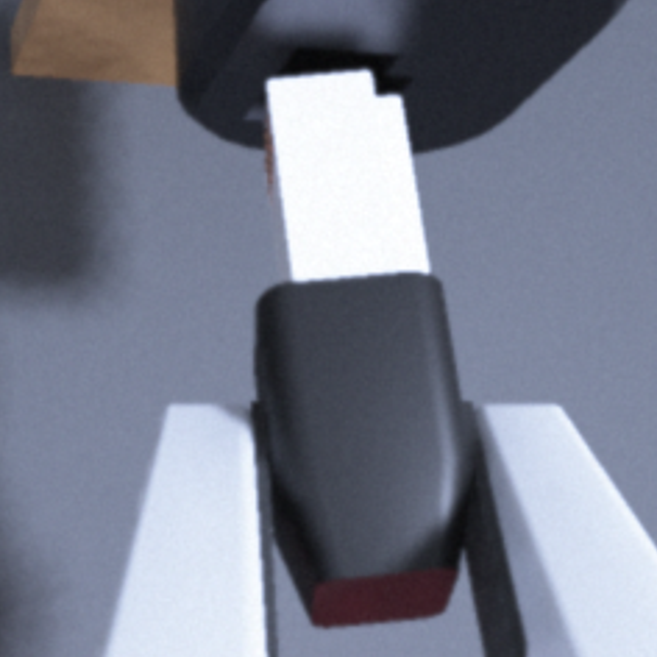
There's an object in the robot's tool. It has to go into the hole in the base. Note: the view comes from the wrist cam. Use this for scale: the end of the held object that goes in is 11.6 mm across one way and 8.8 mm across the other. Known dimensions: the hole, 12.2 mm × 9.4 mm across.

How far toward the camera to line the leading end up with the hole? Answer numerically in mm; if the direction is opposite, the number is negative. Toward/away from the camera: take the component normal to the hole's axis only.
-0.2
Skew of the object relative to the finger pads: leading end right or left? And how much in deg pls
Left, 6 degrees
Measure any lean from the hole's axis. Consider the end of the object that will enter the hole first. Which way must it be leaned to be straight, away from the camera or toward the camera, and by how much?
Toward the camera, 9°
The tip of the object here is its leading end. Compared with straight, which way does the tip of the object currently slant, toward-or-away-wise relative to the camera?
Away from the camera
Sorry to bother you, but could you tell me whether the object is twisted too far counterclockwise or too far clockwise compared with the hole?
Counterclockwise
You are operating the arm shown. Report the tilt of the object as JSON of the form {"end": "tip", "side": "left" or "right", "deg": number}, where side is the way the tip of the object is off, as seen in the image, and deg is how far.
{"end": "tip", "side": "left", "deg": 4}
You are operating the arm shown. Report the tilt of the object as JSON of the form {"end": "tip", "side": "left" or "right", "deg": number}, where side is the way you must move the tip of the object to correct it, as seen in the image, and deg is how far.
{"end": "tip", "side": "right", "deg": 4}
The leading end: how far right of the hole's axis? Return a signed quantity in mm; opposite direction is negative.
-0.5
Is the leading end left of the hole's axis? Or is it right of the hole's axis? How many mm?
Left, 0.5 mm
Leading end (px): [314, 121]
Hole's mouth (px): [320, 88]
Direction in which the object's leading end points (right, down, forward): [-0.10, -0.91, 0.40]
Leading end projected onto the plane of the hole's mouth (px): [312, 87]
